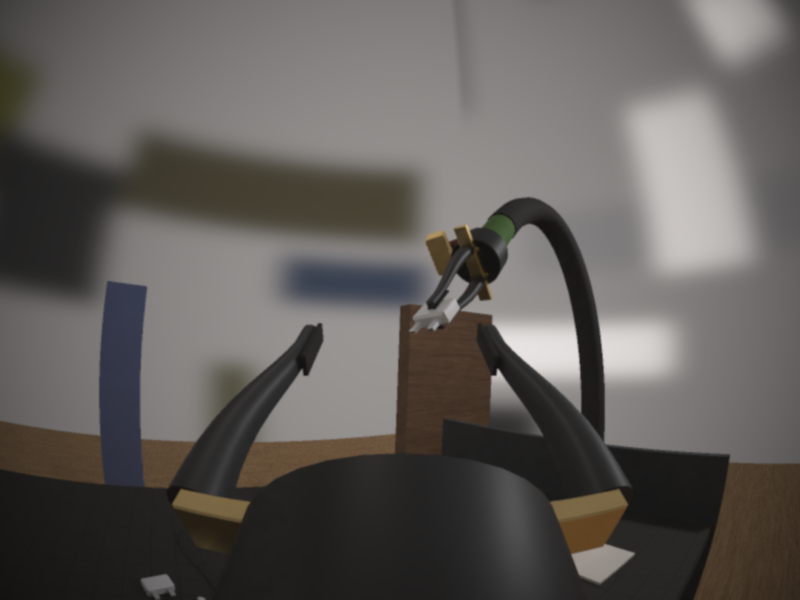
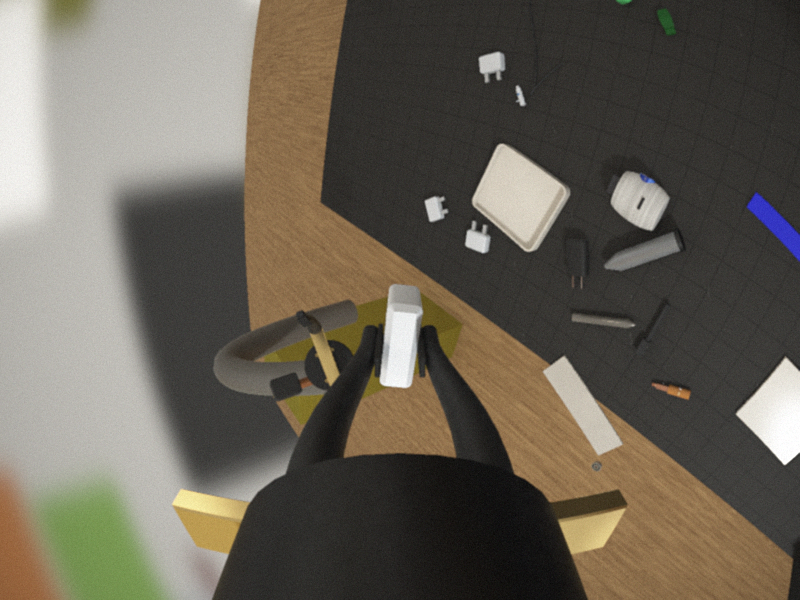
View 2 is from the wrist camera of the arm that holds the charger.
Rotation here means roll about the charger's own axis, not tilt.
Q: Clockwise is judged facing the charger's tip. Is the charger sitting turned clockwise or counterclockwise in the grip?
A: Counterclockwise
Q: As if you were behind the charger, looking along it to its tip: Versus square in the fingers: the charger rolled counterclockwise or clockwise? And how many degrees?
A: 6.6° clockwise
